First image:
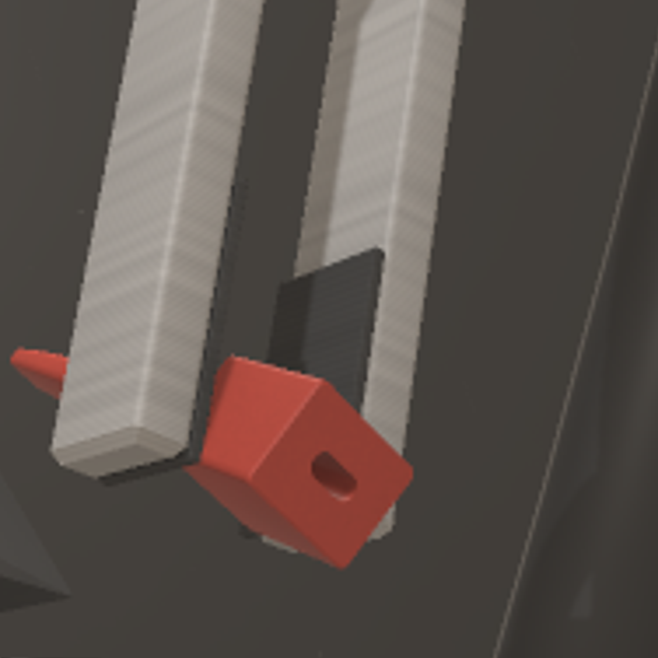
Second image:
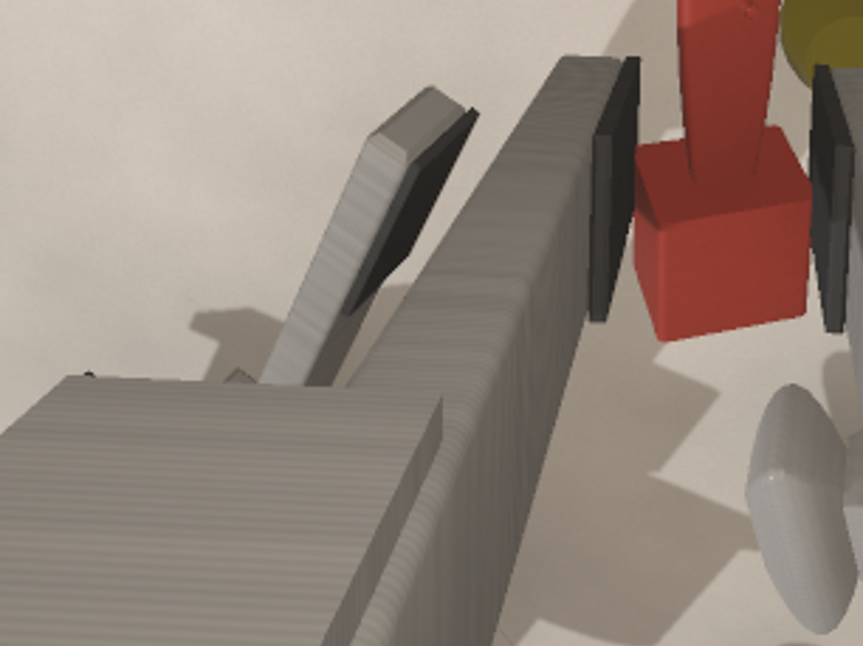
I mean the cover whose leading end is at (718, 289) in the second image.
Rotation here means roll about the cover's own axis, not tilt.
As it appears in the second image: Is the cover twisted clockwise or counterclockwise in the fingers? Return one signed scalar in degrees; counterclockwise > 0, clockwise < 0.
+18
